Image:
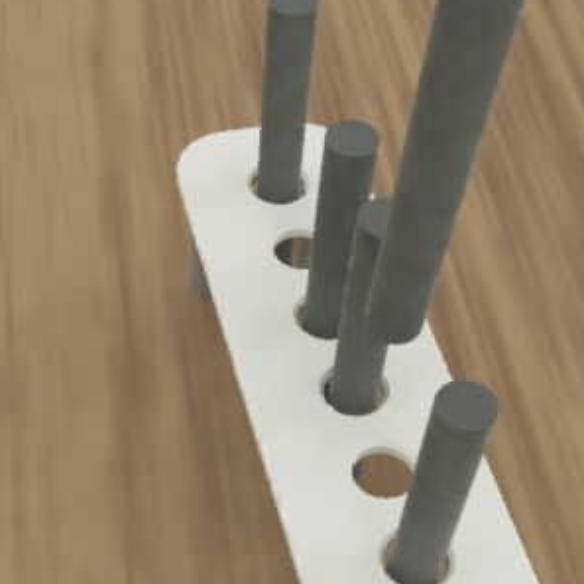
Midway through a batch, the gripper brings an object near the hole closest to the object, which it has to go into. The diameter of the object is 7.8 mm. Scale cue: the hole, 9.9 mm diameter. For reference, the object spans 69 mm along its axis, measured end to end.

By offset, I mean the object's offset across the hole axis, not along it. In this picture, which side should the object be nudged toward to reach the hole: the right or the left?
It should be nudged toward the right.

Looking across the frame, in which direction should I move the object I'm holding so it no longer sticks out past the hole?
To the right.

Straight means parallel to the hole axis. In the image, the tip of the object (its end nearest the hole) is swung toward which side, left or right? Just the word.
left

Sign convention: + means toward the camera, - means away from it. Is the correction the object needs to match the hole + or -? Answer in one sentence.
The correction is +.

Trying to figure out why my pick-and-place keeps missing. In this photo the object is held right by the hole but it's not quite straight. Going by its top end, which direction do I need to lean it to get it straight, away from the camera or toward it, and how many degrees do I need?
Away from the camera, 7.6°
